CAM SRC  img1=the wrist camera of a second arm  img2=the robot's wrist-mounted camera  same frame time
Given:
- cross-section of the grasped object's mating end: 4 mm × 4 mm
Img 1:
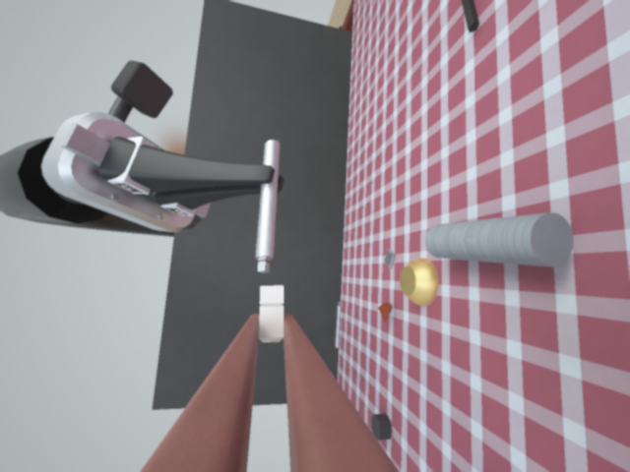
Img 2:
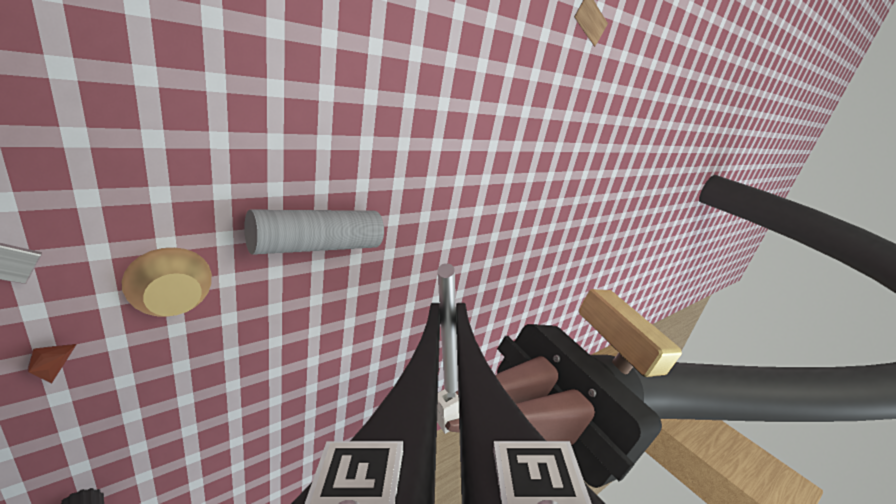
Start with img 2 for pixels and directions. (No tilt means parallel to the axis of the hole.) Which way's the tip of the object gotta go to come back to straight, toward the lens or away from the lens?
Away
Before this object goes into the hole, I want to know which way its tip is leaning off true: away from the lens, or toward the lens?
Toward the lens
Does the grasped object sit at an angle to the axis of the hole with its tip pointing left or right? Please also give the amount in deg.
right, 1°
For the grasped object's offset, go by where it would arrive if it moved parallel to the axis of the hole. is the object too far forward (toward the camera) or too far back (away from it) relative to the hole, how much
too far forward, 3.8 mm
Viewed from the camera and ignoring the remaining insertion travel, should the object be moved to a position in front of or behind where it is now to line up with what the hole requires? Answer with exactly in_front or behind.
behind
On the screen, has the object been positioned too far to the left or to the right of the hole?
It has been positioned too far to the right.
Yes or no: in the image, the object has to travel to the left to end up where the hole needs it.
Yes
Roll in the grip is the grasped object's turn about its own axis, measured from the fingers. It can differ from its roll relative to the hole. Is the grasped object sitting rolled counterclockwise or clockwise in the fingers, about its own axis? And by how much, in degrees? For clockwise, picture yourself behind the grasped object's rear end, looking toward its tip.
Unclear from this view: probably between 16° clockwise and 17° counterclockwise. A closer look or another angle would help.
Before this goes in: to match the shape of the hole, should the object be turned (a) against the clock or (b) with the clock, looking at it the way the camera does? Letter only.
a
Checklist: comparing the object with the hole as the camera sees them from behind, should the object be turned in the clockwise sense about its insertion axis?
No
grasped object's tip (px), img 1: [263, 271]
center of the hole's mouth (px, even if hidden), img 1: [272, 288]
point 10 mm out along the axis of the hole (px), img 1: [272, 267]
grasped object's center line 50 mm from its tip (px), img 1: [269, 184]
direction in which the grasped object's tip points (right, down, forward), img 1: [0.00, 0.92, -0.38]
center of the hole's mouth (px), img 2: [447, 397]
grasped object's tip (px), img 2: [451, 394]
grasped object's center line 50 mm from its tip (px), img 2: [448, 321]
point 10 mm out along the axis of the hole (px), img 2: [447, 385]
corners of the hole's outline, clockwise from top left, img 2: [441, 396], [448, 392], [453, 398], [445, 402]
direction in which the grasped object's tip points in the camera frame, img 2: [0.03, 0.82, 0.57]
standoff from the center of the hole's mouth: 8.0 mm
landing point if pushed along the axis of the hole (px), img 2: [451, 403]
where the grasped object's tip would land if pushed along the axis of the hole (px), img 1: [262, 288]
